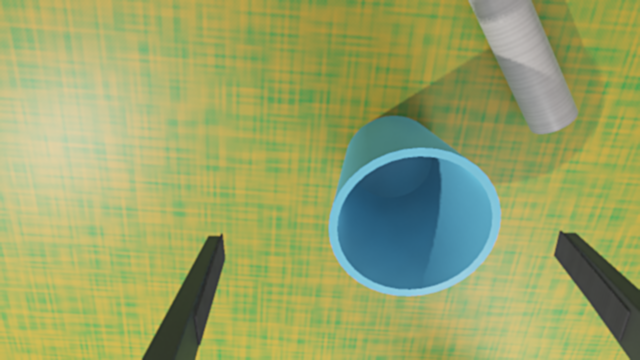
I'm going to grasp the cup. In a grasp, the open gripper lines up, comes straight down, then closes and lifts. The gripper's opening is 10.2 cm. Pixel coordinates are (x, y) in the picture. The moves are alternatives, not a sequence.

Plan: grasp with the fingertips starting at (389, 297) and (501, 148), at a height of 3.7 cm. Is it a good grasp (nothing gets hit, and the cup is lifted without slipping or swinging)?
No

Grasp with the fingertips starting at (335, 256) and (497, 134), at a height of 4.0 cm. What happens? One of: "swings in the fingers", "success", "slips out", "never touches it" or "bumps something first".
success

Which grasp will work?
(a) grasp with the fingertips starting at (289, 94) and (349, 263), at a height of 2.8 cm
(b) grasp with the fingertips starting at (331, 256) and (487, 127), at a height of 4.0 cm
(b)

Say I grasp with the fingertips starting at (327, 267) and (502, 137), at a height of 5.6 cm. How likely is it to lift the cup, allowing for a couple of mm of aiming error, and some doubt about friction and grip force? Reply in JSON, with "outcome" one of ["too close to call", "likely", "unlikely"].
{"outcome": "likely"}

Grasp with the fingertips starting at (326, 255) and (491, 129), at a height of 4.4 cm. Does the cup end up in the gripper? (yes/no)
yes

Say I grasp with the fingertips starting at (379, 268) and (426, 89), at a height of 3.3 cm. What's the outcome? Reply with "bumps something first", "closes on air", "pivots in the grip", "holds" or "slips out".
holds

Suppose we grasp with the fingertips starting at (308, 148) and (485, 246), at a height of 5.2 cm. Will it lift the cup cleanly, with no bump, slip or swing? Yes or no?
Yes
